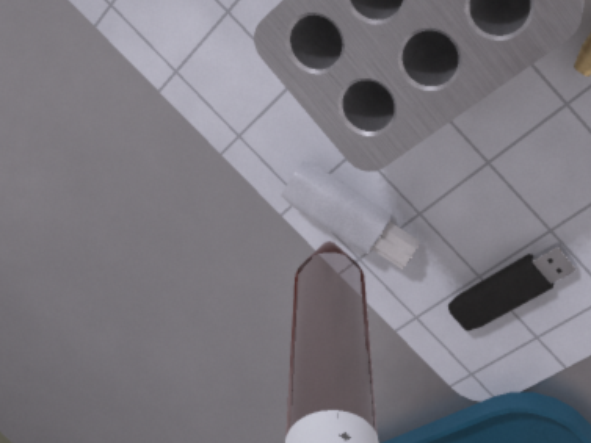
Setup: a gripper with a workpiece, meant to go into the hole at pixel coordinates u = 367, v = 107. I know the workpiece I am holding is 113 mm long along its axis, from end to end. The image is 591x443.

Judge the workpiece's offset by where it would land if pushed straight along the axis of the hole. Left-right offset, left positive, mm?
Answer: -9 mm
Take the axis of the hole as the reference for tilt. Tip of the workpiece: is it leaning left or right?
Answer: Left.
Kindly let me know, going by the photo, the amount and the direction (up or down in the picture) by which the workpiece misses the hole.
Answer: Down, 8 mm
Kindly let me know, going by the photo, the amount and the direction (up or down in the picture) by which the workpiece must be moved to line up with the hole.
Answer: Up, 8 mm
